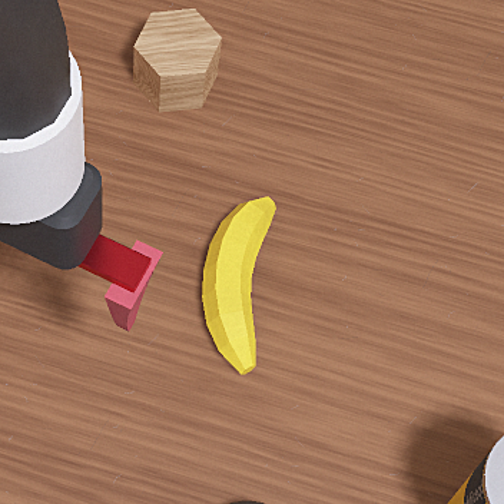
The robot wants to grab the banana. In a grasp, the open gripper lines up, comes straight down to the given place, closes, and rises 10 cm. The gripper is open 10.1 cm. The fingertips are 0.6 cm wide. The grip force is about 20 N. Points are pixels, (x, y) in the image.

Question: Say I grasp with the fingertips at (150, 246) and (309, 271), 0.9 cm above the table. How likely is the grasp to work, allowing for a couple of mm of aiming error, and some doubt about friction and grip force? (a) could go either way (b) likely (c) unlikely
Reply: b
